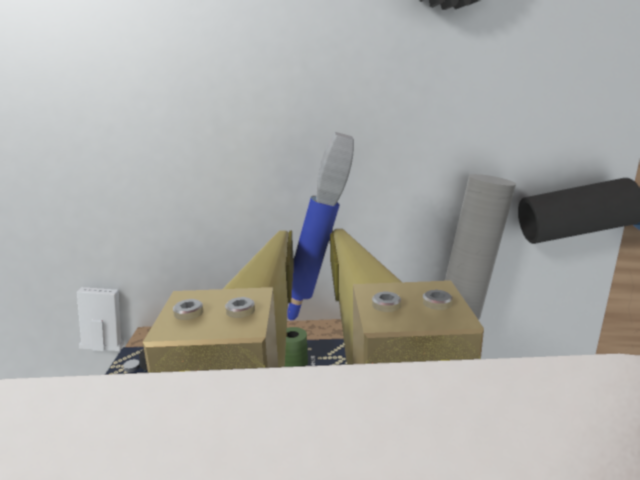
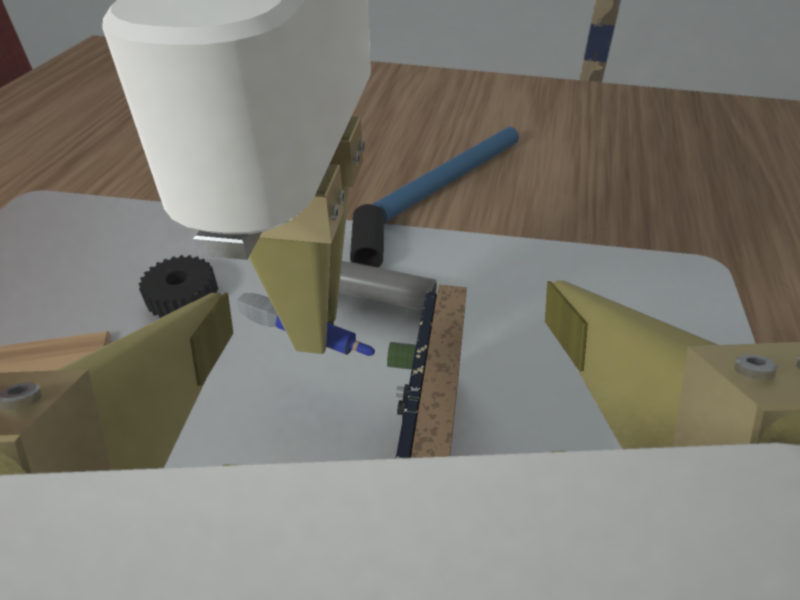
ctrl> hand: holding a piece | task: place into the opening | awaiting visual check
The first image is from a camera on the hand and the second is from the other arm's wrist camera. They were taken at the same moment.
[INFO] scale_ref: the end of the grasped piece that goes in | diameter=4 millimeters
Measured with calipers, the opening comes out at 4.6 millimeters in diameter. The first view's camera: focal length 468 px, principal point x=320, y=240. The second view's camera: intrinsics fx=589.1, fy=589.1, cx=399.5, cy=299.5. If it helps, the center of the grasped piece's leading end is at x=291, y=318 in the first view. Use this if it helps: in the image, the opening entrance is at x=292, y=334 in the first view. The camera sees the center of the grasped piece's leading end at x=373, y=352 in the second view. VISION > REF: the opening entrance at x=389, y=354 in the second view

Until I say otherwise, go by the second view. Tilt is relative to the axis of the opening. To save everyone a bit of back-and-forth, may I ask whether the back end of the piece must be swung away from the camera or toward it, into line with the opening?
Toward
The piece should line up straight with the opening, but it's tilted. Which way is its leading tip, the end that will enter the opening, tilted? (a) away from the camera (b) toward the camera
b
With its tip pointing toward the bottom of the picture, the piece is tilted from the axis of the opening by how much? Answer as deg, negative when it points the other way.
14
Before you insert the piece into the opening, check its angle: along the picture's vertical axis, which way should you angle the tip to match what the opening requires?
Up
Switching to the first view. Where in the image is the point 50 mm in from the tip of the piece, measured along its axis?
x=332, y=176
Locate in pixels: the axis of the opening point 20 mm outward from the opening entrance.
x=289, y=280
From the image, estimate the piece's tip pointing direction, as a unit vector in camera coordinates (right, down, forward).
[-0.26, 0.90, 0.34]
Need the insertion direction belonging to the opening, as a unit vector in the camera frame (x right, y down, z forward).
[0.03, 0.94, 0.34]
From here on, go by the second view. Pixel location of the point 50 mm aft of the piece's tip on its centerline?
x=266, y=311
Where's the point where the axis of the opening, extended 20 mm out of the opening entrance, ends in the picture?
x=338, y=348
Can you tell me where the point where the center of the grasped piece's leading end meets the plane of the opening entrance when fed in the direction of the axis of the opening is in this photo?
x=389, y=354
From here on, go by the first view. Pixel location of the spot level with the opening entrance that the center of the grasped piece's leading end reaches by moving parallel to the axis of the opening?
x=292, y=334
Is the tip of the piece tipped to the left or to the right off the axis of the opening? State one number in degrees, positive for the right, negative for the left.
-17
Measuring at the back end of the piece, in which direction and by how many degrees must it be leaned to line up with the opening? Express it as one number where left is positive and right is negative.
+17°
